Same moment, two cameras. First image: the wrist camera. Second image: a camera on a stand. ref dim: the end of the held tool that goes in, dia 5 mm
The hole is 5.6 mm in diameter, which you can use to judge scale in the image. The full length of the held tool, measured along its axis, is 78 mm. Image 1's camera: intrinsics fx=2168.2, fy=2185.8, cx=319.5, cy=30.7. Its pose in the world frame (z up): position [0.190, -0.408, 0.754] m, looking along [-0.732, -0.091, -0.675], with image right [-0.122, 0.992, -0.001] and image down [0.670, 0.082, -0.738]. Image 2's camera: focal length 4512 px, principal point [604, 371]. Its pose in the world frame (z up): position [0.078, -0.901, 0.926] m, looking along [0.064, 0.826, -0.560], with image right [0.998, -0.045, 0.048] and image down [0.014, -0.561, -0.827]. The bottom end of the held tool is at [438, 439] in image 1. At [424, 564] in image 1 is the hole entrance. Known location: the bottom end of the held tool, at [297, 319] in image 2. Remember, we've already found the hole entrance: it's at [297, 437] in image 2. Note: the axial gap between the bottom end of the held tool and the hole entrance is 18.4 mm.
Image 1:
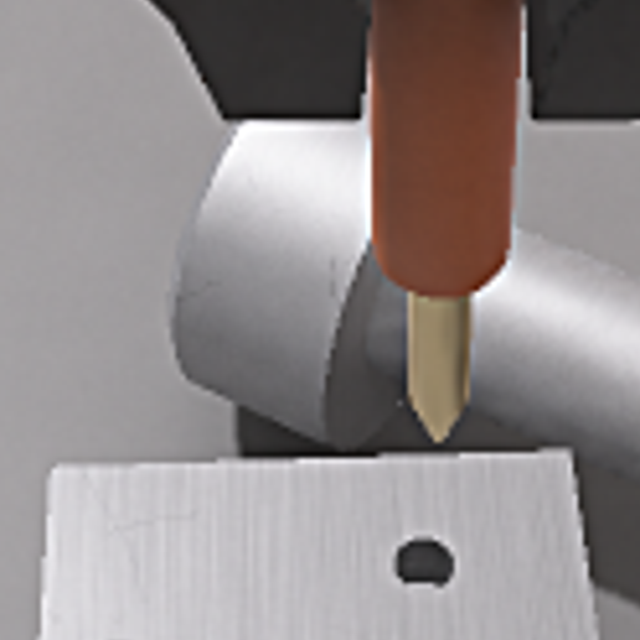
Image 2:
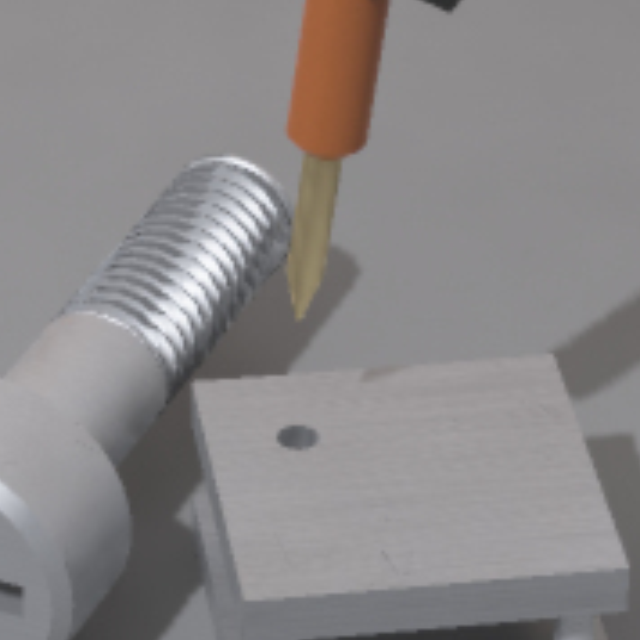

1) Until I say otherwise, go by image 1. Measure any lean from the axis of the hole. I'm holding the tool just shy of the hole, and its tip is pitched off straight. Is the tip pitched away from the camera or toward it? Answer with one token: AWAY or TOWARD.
AWAY

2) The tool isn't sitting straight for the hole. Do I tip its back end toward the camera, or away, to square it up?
Away

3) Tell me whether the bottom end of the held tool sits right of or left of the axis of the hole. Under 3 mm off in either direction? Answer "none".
none

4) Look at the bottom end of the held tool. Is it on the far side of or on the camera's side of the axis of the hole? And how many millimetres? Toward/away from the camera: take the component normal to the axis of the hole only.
Far side, 0.2 mm

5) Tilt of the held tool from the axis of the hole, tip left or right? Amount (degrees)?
Right, 1 deg

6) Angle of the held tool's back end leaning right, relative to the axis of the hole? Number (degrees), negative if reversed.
-1
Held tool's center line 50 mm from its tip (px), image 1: [444, 58]
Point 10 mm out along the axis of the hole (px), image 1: [427, 498]
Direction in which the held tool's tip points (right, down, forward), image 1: [0.03, 0.66, 0.75]
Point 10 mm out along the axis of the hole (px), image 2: [298, 375]
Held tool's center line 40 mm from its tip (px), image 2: [338, 58]
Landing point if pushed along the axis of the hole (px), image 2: [296, 434]
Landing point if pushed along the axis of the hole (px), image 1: [430, 563]
